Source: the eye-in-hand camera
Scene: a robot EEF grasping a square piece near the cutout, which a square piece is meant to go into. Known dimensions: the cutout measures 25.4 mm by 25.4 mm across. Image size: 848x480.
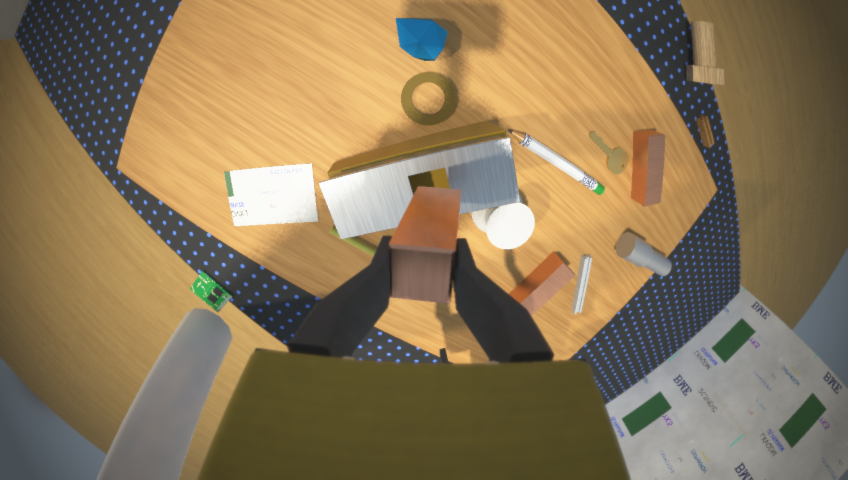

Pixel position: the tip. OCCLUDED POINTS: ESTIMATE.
x=438, y=207
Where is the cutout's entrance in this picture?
x=430, y=189
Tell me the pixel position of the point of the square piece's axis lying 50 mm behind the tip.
x=428, y=245
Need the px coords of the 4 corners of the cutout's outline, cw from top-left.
x=407, y=175, x=445, y=167, x=453, y=202, x=417, y=210
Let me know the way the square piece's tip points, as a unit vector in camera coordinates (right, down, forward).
[0.13, -0.44, 0.89]
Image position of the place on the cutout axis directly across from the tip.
x=429, y=206
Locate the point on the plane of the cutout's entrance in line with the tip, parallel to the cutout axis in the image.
x=439, y=189
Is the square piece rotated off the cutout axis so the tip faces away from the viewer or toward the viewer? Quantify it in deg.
away, 3°
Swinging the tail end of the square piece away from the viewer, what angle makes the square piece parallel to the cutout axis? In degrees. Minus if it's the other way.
3
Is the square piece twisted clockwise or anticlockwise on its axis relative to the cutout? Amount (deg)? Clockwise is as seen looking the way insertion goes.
clockwise, 16°
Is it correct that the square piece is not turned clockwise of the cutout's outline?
No
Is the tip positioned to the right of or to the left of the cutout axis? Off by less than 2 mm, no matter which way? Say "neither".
right
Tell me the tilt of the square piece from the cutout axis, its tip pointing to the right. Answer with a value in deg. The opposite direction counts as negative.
5
